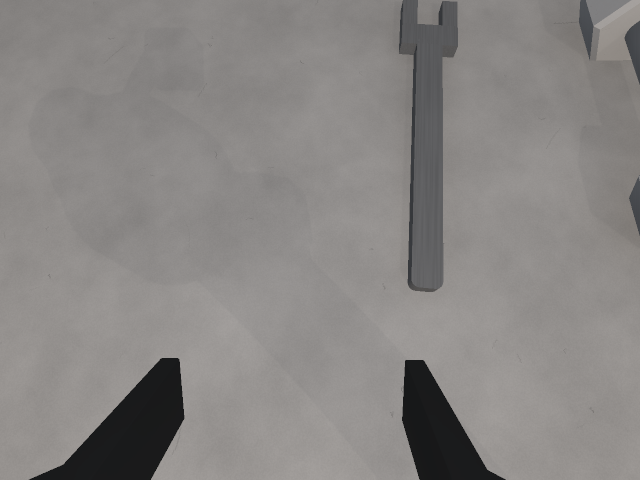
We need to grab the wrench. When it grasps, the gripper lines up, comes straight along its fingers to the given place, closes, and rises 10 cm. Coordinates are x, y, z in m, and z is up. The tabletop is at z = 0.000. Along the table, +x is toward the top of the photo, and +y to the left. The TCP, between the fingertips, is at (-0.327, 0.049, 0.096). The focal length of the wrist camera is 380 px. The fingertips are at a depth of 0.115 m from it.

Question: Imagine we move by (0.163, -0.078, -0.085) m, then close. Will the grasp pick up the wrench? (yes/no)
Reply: yes

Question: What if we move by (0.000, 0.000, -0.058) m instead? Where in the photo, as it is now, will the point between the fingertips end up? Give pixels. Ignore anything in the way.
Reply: (303, 381)

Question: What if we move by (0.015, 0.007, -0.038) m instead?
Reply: (283, 344)
